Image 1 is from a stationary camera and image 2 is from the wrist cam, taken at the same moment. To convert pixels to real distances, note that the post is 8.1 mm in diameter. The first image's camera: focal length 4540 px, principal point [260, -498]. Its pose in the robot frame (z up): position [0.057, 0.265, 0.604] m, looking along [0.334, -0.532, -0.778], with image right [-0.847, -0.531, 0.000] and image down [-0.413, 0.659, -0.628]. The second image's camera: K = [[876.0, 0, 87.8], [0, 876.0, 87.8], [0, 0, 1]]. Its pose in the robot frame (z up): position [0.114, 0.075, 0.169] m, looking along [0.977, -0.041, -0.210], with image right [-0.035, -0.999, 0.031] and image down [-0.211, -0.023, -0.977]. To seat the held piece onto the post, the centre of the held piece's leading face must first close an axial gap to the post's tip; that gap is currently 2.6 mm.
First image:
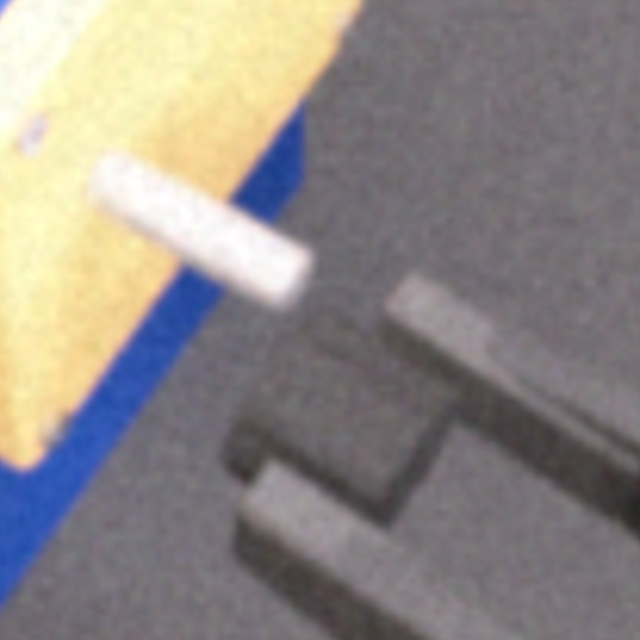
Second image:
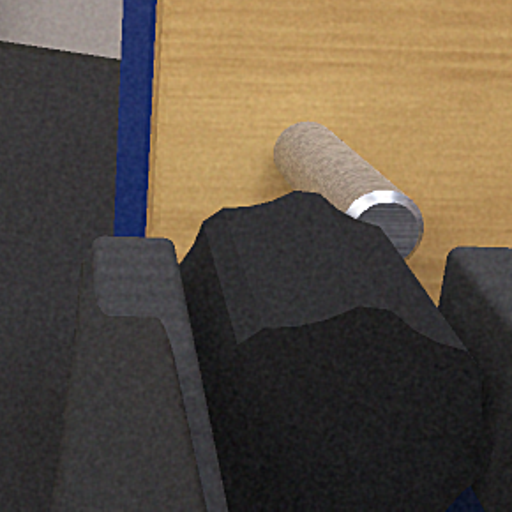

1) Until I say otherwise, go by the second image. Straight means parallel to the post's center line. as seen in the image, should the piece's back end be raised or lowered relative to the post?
it should be raised.

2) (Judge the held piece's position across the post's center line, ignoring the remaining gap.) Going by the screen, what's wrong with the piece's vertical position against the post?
It's low

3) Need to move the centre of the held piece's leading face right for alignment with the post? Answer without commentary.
Yes
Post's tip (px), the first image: [298, 285]
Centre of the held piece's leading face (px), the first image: [271, 385]
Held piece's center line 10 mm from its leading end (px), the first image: [343, 433]
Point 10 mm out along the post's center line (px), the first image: [372, 326]
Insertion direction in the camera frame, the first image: [-0.85, -0.41, 0.33]
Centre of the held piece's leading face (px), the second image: [281, 300]
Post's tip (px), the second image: [384, 234]
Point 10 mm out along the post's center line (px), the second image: [429, 279]
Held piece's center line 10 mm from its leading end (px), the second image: [307, 366]
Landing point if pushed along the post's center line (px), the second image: [274, 287]
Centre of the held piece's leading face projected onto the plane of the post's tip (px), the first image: [251, 375]

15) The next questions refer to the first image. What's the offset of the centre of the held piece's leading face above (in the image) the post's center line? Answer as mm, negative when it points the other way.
-11

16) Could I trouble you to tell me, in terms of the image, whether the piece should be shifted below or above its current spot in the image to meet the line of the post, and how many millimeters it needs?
Above, 11 mm
